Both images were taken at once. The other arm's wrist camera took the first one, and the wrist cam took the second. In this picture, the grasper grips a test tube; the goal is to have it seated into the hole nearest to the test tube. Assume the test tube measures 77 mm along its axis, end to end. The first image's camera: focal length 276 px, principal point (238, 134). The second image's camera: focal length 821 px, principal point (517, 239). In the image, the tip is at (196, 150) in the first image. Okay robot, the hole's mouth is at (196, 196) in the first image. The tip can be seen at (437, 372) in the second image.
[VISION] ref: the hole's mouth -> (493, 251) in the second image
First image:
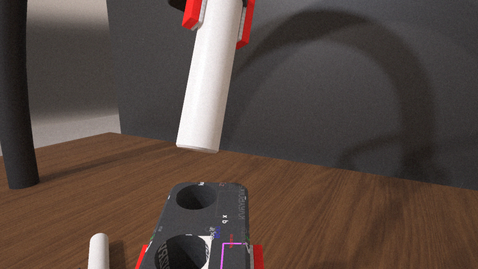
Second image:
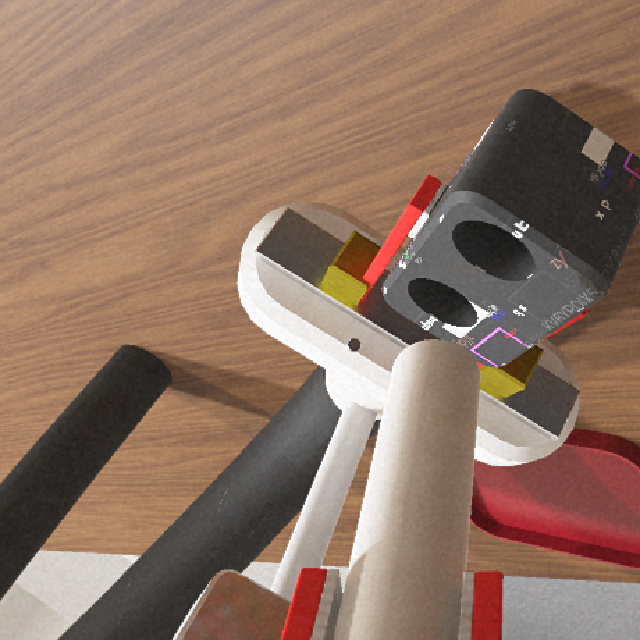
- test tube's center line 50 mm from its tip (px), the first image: (215, 44)
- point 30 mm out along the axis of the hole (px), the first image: (192, 142)
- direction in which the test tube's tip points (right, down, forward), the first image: [-0.16, 0.98, -0.13]
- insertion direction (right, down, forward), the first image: [0.00, 0.91, 0.41]
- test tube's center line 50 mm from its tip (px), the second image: (408, 569)
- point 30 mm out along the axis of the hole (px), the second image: (432, 360)
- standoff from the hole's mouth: 29 mm
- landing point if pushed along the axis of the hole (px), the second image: (494, 268)
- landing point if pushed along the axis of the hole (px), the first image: (200, 203)
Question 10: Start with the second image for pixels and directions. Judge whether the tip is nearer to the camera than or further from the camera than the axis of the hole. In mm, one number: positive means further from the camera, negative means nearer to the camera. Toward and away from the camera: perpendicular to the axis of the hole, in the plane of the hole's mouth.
6
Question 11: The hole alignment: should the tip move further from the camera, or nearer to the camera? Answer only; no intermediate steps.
nearer
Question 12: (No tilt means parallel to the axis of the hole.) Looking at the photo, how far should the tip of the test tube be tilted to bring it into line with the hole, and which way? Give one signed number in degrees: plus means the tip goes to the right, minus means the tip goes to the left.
13°
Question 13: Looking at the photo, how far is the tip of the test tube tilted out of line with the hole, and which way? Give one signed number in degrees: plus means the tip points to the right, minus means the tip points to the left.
-13°
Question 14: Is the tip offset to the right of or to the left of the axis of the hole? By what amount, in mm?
right, 2 mm
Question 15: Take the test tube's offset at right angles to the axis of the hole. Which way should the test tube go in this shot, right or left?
It should go left.
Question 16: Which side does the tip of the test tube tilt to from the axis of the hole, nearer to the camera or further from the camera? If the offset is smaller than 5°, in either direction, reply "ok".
further
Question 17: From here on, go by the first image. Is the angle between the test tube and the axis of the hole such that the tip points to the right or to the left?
left
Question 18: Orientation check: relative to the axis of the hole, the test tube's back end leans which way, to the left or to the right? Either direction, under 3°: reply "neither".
right
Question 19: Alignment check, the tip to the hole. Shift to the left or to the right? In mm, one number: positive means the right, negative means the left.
-2
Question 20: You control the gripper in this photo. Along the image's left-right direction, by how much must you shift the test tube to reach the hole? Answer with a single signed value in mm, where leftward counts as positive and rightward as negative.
+2 mm
